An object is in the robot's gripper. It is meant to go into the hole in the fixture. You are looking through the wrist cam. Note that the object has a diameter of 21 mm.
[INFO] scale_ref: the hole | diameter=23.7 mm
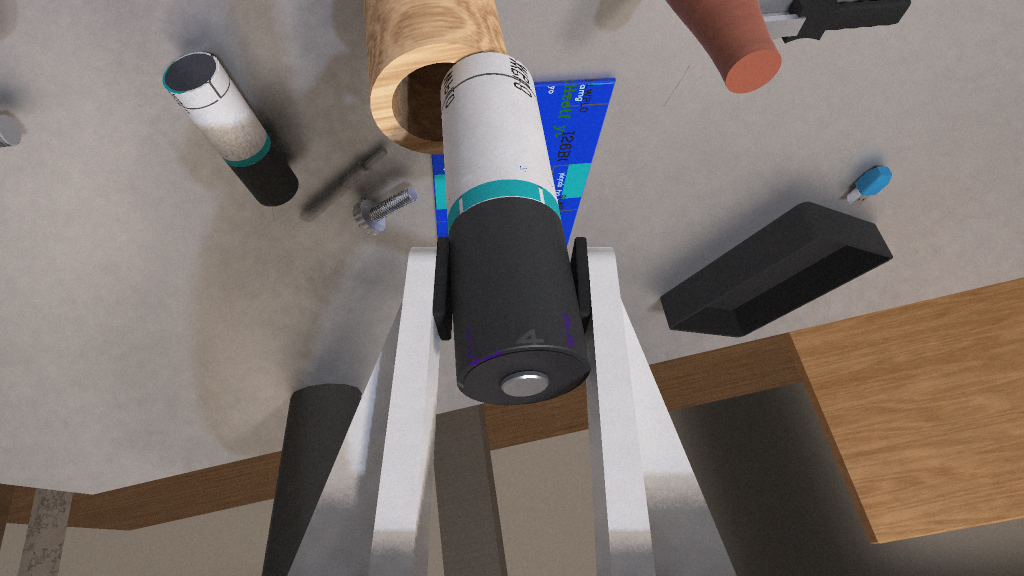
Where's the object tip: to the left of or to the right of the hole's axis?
Right

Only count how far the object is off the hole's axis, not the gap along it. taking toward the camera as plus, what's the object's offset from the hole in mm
+3.0 mm

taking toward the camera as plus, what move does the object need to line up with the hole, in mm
-3.0 mm

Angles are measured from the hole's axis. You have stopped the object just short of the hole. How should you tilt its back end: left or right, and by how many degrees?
Right, 3°

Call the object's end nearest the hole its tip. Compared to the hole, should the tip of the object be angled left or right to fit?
Left.

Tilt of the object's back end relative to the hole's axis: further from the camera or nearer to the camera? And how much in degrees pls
Nearer, 6 deg
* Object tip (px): [487, 93]
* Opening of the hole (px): [444, 105]
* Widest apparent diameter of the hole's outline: 104 px
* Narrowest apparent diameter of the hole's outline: 78 px
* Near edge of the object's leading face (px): [482, 51]
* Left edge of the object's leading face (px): [441, 99]
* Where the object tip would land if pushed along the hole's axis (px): [486, 87]
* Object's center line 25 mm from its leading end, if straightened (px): [505, 181]
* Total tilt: 7 deg
